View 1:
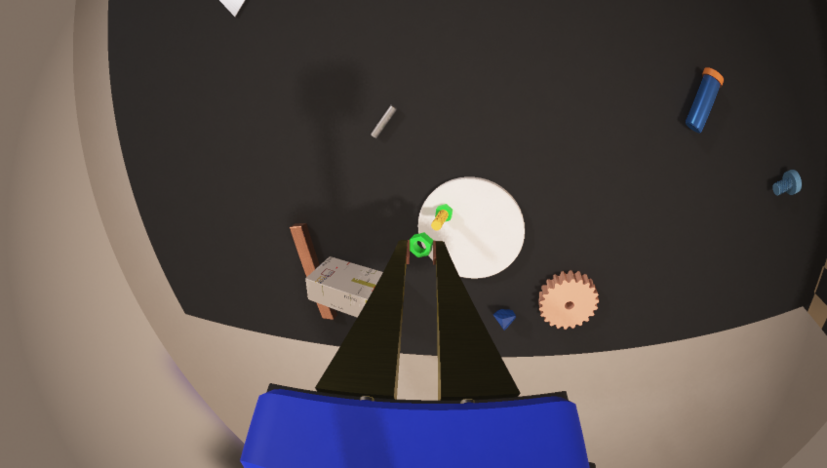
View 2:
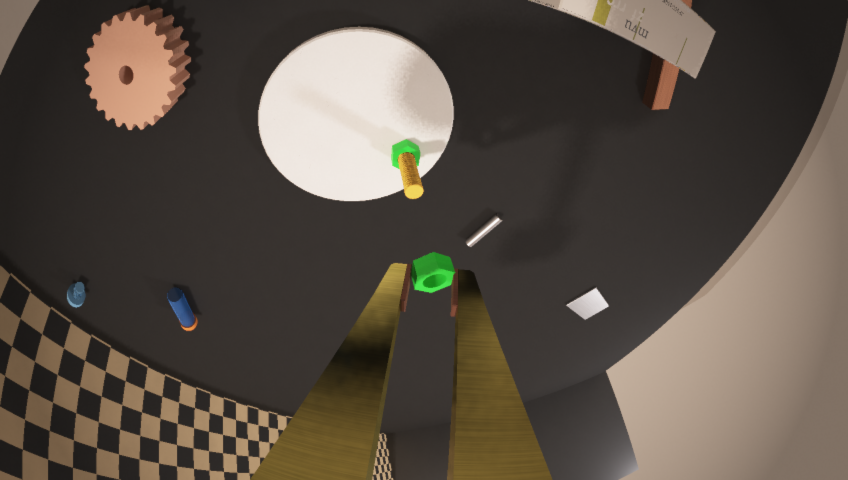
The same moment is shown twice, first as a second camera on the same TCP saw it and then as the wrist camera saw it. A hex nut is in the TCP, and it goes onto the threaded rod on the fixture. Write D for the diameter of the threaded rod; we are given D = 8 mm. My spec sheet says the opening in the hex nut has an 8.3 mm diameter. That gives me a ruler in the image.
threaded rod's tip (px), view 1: (436, 225)
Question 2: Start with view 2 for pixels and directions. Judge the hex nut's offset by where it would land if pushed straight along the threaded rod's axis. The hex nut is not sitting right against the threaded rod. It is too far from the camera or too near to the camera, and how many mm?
Too far from the camera, by 3 mm.
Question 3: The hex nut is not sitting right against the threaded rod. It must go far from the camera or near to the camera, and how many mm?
Near to the camera, by 3 mm.
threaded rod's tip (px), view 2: (414, 192)
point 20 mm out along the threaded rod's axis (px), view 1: (429, 237)
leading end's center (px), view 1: (423, 242)
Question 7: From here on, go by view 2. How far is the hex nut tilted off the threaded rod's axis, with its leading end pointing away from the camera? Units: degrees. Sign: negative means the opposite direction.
-1
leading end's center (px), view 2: (430, 264)
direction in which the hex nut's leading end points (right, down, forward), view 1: [0.34, -0.39, 0.85]
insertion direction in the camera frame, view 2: [-0.18, -0.75, 0.63]
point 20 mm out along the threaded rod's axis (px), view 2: (422, 227)
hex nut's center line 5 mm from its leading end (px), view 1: (420, 245)
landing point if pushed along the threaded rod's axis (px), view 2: (414, 197)
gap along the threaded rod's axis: 35 mm
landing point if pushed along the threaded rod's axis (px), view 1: (436, 222)
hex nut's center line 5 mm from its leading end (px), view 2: (433, 276)
